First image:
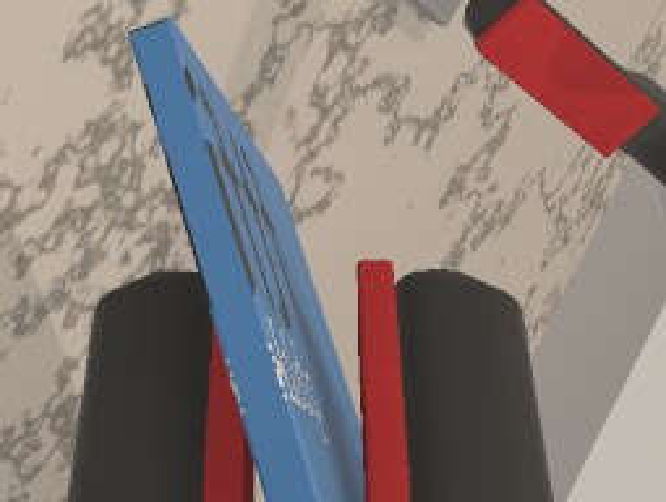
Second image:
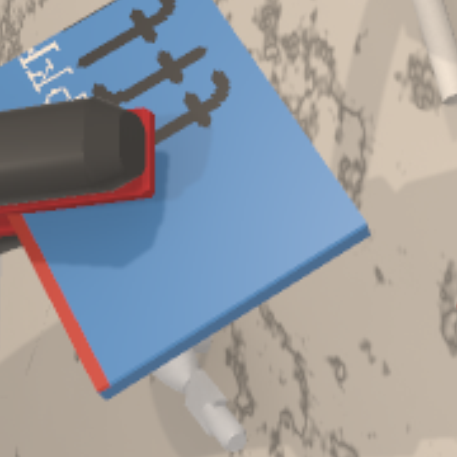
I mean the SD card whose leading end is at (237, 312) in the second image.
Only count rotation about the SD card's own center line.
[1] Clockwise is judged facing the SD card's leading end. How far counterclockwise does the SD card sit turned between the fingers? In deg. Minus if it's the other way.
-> -17
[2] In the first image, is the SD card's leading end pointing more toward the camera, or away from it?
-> away
